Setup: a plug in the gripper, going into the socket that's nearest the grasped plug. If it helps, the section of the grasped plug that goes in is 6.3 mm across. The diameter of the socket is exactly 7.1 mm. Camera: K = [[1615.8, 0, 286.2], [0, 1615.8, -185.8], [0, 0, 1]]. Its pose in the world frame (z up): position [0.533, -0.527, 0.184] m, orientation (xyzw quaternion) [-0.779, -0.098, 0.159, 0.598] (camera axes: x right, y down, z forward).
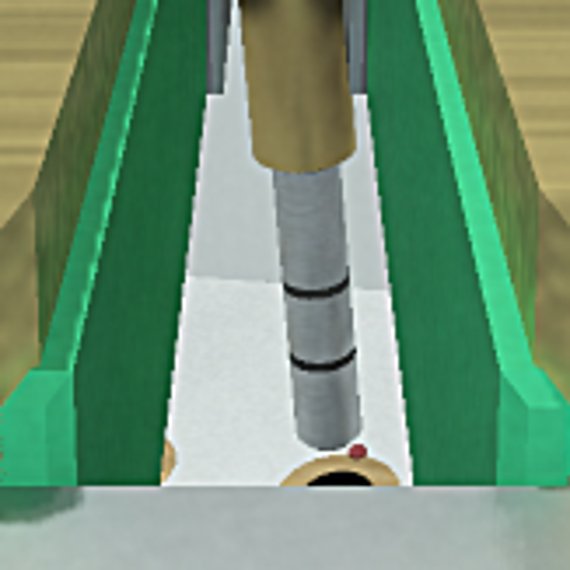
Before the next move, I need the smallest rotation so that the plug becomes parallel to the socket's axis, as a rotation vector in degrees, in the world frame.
[1, -2, 0]

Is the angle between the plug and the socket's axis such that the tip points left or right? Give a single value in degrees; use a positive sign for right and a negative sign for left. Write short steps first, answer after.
Tip at (329, 437)
30 mm back along its center line: (304, 148)
If it were straight, that would be at (288, 151)
The difference has a component of 15.9 px right
At about 10.91 px/mm, that's 15.9 / 10.91 = 1.5 mm
Its rear end leans asin(1.5 / 30) = 3° that way, so its tip points left
Answer: -3

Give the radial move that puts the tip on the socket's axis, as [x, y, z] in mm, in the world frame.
[0.0, 0.0, 0.0]

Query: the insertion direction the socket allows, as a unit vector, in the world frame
[0.00, 0.00, -1.00]

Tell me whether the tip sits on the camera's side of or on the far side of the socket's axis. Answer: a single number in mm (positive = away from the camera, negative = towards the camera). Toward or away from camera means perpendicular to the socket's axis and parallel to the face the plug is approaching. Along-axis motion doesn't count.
0.0

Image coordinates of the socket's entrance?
(337, 494)

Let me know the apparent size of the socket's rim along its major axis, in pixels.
73

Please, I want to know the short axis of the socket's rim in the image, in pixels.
47

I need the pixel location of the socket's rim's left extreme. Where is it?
(301, 500)

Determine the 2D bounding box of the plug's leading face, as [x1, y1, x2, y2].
[306, 423, 352, 451]

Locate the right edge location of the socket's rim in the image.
(373, 488)

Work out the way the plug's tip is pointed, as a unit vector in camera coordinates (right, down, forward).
[0.08, 0.97, 0.23]

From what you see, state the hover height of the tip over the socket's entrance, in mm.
6.3

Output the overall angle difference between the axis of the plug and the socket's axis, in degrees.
3
